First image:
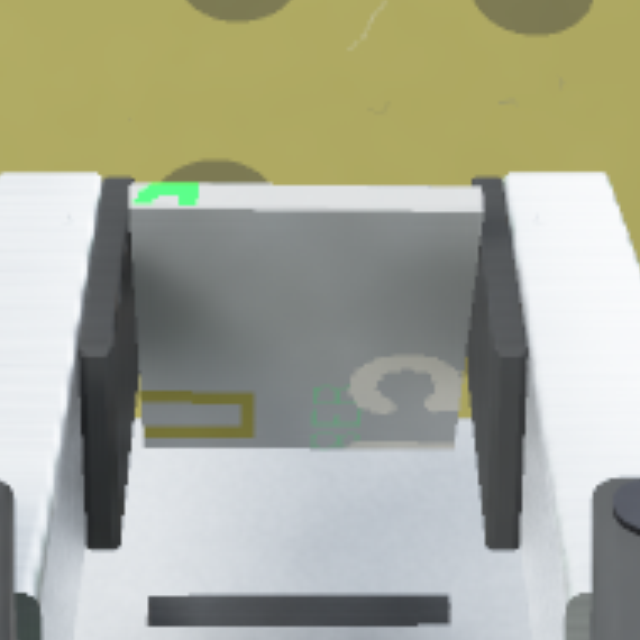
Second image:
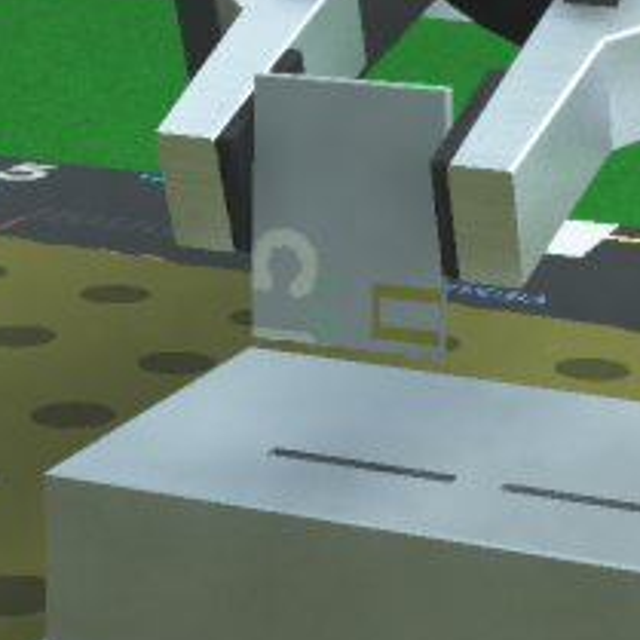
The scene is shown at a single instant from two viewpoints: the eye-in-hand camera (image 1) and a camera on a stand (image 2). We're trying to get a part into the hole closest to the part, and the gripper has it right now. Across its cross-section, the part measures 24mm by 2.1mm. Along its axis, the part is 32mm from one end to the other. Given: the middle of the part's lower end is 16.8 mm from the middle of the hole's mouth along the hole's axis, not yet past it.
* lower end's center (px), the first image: (298, 437)
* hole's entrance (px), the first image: (299, 610)
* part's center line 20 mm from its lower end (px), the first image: (303, 294)
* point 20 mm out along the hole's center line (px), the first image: (298, 480)
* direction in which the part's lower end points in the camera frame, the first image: [-0.02, 0.70, 0.71]
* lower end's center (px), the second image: (347, 346)
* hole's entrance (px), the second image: (361, 464)
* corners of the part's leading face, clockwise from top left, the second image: (252, 337), (259, 333), (444, 355), (438, 360)
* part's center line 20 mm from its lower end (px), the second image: (350, 181)
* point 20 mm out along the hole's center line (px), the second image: (365, 309)
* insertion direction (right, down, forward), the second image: [-0.04, 0.97, 0.25]
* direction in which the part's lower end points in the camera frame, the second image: [-0.03, 0.97, 0.22]
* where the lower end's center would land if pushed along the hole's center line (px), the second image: (344, 479)
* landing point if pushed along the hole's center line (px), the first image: (299, 547)
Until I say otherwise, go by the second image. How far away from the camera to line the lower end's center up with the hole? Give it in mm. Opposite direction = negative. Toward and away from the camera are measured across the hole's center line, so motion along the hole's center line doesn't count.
5.2
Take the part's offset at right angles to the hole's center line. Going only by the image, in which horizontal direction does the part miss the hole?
Leftward
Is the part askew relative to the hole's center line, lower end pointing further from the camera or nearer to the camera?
nearer
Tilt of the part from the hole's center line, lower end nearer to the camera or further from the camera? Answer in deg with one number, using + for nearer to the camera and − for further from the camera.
1.9
